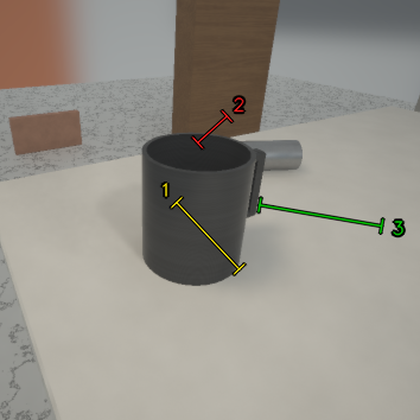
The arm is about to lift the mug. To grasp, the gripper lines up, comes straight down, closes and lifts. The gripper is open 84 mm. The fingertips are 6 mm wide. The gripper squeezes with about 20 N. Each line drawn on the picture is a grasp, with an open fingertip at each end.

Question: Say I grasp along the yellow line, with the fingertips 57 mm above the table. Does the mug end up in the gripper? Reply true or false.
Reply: true
